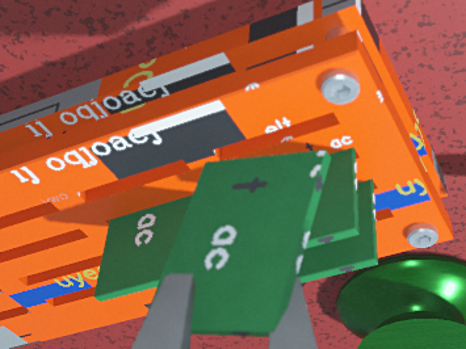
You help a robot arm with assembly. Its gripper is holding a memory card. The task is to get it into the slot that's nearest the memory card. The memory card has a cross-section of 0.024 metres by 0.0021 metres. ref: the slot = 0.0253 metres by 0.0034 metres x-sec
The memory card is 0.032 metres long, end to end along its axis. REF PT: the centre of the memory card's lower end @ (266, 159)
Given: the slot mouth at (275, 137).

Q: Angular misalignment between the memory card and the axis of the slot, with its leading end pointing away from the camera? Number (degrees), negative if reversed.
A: -9
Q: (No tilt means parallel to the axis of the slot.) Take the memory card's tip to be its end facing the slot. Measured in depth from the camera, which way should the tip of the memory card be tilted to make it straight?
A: Away from the camera
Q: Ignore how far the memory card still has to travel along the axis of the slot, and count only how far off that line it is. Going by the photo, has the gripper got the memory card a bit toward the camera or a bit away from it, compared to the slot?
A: A bit toward the camera, 10 mm.
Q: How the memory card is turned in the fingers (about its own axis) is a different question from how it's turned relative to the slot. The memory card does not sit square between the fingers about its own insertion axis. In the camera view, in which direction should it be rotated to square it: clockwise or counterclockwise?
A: Clockwise
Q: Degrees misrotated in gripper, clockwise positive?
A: -27°
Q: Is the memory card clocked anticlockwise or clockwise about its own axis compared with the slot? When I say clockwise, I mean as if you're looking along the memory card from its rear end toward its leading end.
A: Anticlockwise
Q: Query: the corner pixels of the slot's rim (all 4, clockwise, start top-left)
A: (212, 150), (333, 111), (340, 124), (220, 160)
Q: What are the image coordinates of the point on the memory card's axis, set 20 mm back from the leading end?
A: (231, 262)
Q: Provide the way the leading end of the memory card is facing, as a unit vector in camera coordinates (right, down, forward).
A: [0.24, -0.83, 0.50]
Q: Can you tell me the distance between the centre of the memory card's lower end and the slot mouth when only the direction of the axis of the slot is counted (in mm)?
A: 15
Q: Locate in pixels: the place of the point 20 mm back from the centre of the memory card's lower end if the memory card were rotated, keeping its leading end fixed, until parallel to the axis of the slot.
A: (260, 256)
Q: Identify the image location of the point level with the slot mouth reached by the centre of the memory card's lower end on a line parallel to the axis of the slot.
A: (269, 97)
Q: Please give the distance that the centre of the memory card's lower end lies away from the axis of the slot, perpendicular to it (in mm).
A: 10
